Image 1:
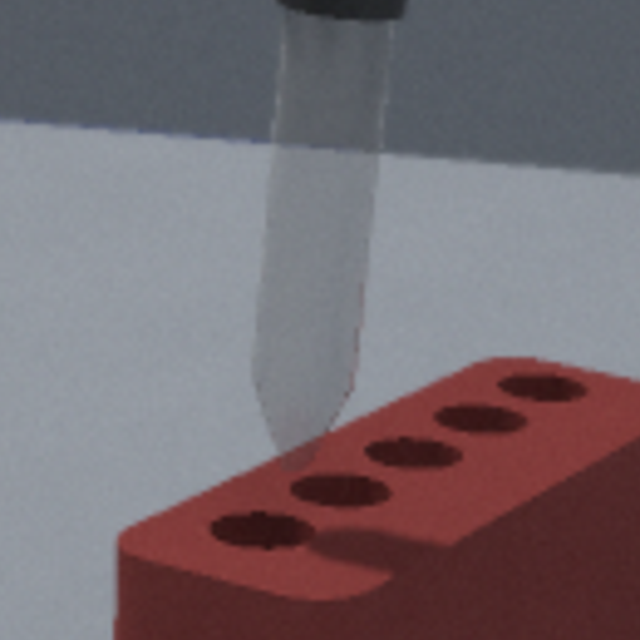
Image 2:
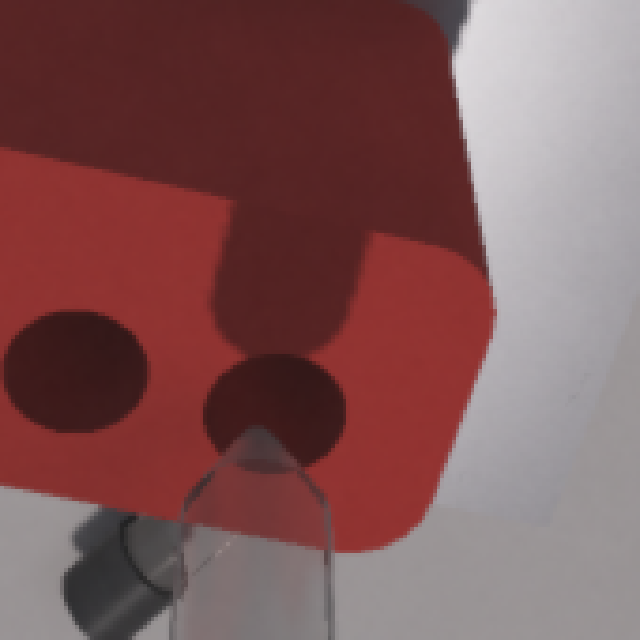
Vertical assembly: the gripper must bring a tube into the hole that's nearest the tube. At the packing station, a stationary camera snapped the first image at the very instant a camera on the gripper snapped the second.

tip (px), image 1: (293,467)
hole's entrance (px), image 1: (262,530)
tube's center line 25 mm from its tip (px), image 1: (316,247)
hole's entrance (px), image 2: (275,414)
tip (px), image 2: (256,442)
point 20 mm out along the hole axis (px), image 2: (274,589)
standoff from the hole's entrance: 7.2 mm
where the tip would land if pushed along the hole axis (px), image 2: (257,385)
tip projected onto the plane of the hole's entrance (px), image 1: (291,529)

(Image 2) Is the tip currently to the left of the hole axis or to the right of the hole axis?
left

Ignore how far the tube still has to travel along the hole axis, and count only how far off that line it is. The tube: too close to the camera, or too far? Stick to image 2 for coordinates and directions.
Too close

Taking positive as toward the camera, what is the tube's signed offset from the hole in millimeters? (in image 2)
+2.9 mm

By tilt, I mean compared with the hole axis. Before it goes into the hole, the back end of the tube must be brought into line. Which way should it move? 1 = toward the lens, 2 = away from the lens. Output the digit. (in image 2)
2

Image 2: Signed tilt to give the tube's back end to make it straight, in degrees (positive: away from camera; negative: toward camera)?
+3°

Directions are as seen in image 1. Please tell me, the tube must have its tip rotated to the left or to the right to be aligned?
To the right.

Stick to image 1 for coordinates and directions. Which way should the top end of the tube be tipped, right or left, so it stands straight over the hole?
It should be tipped left.
